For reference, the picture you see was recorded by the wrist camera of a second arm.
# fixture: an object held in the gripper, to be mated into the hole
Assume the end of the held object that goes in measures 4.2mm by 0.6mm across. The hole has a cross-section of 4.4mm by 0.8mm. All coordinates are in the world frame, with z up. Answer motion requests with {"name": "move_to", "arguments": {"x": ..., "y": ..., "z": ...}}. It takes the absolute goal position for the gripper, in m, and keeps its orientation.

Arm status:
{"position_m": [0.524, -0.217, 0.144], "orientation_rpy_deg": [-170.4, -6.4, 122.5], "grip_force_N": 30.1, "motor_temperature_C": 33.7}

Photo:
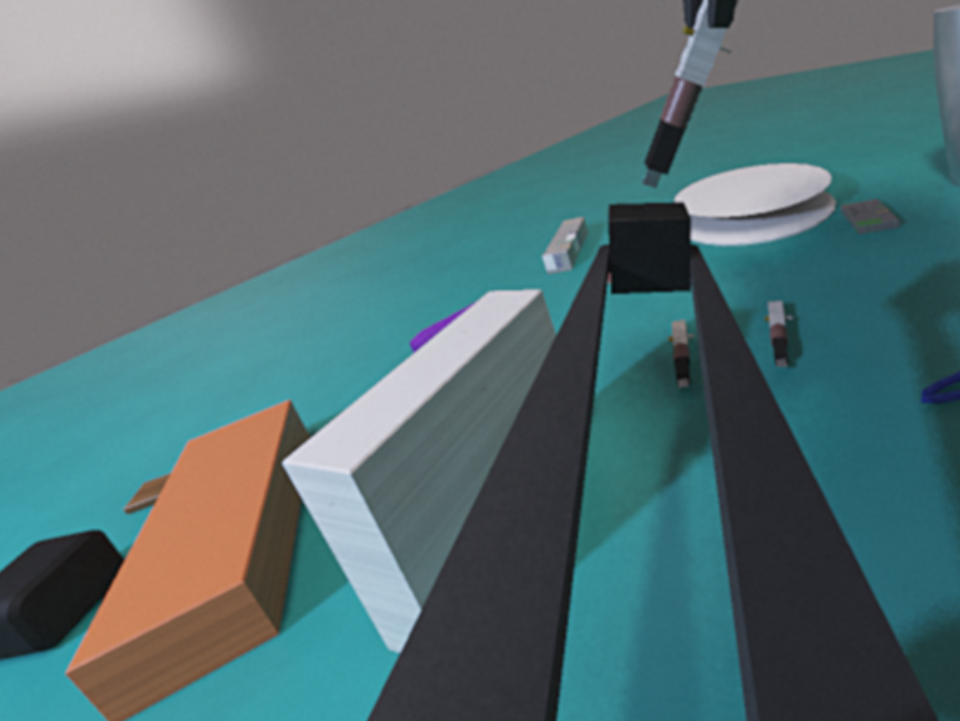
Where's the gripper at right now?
[0.524, -0.217, 0.144]
